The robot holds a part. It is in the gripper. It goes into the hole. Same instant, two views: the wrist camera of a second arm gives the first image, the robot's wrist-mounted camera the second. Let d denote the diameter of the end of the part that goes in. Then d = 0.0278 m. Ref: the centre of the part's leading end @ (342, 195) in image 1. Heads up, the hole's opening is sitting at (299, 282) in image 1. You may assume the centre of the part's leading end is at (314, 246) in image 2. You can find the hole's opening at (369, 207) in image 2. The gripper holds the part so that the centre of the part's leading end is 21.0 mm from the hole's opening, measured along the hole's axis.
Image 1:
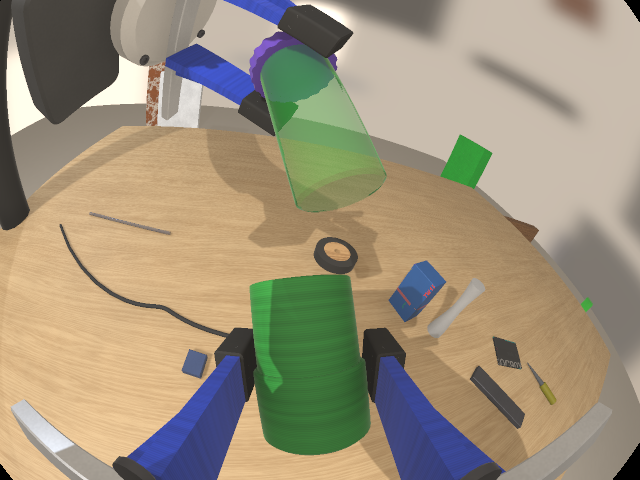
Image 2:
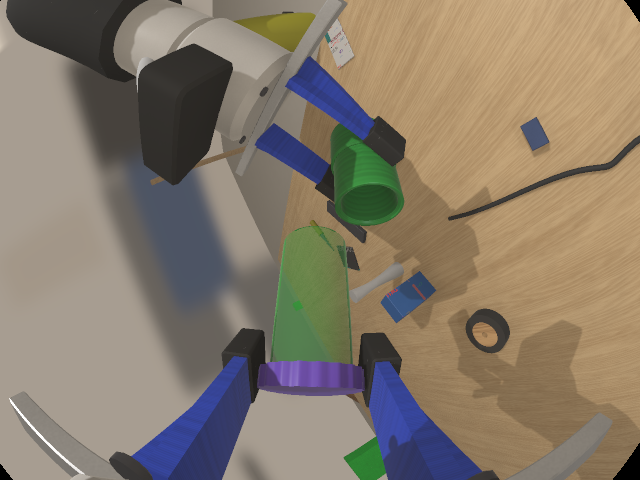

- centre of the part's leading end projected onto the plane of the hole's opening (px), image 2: (315, 208)
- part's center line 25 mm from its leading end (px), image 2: (313, 295)
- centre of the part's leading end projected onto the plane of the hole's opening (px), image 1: (354, 267)

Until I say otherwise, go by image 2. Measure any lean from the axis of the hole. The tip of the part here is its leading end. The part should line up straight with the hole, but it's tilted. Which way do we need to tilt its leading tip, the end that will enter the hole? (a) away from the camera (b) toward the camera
b

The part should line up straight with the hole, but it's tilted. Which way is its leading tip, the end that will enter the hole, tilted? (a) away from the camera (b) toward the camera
a

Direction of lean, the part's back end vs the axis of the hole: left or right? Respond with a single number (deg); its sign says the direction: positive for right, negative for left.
1.9

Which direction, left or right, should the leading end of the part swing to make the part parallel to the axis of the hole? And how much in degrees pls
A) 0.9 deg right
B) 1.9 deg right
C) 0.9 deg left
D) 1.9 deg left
B
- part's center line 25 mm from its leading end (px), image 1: (317, 127)
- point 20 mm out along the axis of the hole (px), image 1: (294, 228)
